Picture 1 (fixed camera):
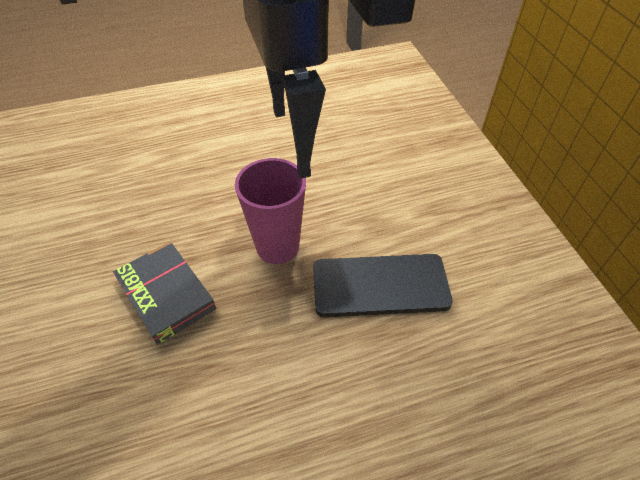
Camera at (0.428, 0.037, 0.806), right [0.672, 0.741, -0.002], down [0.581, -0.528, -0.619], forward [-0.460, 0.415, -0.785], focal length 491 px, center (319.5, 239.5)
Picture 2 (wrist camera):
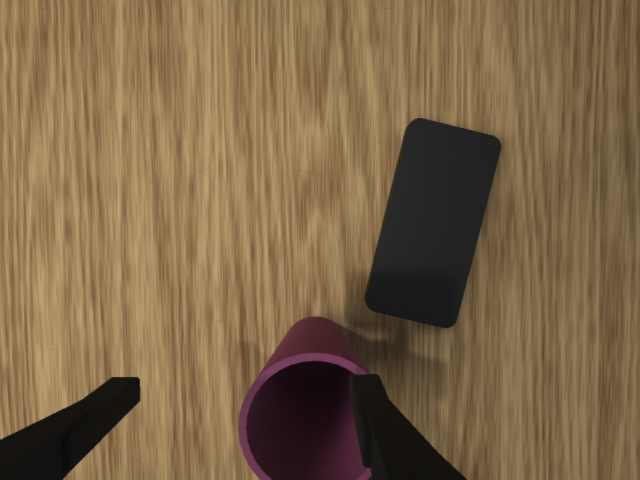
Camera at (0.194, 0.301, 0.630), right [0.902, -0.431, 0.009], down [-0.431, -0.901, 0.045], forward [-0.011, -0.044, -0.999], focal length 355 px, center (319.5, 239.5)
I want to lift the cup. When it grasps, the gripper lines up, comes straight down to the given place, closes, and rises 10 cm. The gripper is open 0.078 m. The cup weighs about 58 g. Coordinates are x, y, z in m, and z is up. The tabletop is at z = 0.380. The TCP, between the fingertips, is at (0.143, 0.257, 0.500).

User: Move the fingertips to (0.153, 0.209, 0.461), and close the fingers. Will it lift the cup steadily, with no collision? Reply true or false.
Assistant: true

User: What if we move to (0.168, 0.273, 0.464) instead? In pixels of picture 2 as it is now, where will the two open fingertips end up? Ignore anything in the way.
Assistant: (209, 303) and (375, 301)

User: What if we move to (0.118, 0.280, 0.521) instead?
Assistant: (1, 392) and (251, 389)

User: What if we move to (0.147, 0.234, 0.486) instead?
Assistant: (191, 419) and (379, 417)

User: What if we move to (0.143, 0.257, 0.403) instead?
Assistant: (214, 319) and (335, 318)
